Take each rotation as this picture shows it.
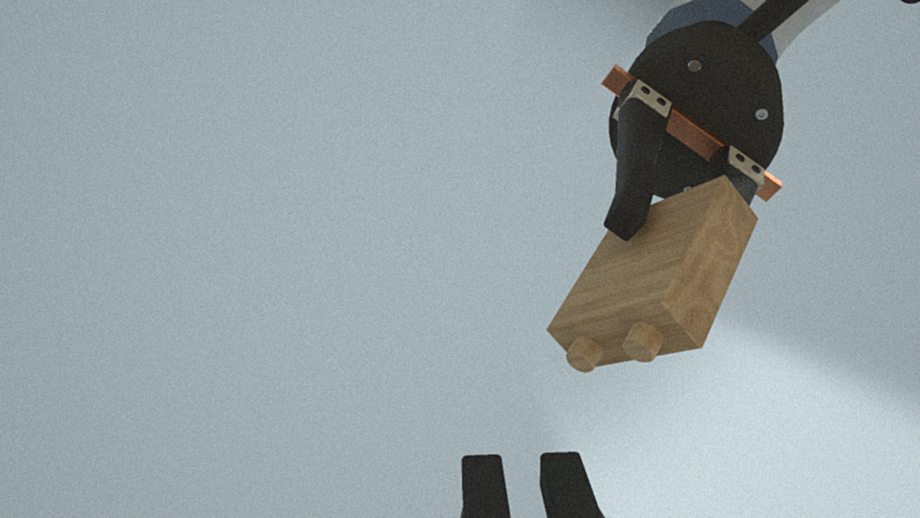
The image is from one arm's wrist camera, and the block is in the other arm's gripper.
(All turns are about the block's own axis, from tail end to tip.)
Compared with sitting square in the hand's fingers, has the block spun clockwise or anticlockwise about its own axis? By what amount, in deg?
Clockwise, 17°
